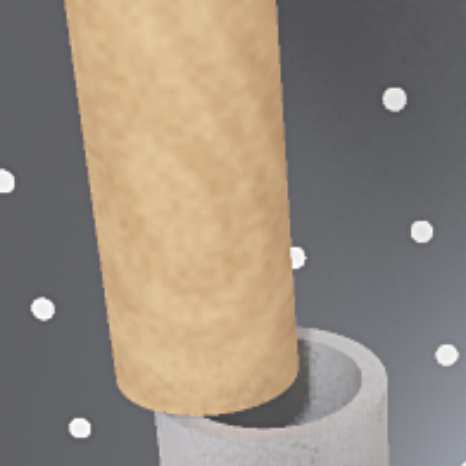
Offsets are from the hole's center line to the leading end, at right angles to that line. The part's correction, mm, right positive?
5.2 mm
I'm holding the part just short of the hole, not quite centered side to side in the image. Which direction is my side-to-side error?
Leftward.
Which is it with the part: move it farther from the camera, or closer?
Move it closer to the camera, 1.8 mm.
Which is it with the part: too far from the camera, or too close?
Too far from the camera, 1.8 mm.
